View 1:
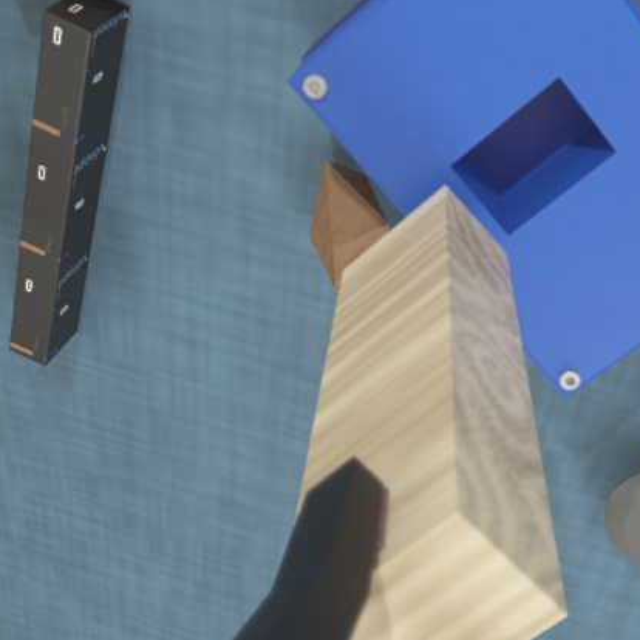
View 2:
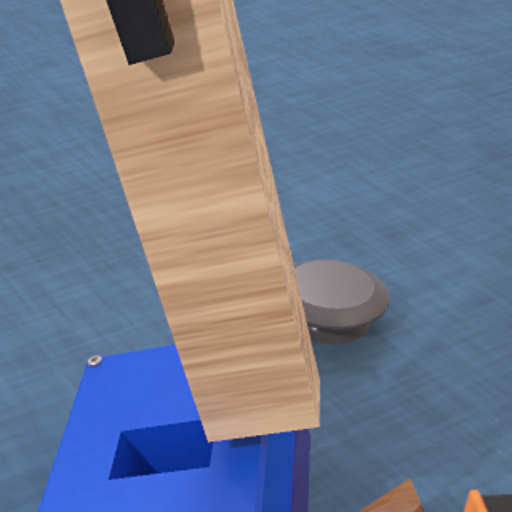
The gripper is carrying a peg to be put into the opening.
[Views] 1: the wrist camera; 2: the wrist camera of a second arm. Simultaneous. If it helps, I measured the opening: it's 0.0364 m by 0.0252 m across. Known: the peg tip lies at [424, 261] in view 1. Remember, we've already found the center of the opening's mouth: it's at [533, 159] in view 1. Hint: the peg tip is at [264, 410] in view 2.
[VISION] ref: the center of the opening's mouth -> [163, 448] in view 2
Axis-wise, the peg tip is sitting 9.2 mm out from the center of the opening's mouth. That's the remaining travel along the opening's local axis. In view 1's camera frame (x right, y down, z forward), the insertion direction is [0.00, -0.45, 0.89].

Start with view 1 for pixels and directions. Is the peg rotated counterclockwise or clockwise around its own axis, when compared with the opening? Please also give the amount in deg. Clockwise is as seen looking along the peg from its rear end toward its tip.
counterclockwise, 0.9°
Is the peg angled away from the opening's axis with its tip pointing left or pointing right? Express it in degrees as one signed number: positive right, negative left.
-0.9
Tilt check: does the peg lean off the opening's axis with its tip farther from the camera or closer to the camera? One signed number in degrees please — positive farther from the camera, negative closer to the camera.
-2.5
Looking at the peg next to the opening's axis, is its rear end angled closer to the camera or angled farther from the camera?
farther
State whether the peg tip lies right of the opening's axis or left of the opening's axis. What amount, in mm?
left, 30.7 mm
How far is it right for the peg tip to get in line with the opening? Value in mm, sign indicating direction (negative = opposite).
30.7
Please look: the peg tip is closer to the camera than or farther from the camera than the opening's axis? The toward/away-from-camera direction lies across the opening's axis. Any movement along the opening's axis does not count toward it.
farther
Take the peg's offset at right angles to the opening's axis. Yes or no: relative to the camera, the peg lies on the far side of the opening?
Yes
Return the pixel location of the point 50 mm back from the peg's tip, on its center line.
[423, 347]
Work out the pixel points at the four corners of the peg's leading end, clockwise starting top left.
[343, 270], [445, 184], [506, 253], [405, 333]
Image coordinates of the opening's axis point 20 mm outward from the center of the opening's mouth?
[538, 179]
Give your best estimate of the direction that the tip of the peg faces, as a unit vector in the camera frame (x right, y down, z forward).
[-0.02, -0.48, 0.87]
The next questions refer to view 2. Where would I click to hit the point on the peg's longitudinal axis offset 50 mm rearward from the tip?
[228, 280]
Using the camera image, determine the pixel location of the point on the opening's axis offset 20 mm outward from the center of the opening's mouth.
[145, 405]
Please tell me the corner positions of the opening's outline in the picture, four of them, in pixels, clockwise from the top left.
[120, 431], [217, 417], [209, 467], [108, 480]
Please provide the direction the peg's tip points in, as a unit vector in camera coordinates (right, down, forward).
[0.28, 0.76, 0.59]
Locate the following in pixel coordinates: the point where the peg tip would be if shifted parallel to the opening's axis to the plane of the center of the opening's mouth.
[271, 431]
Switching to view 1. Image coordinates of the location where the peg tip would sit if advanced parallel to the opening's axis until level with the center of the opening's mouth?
[425, 250]
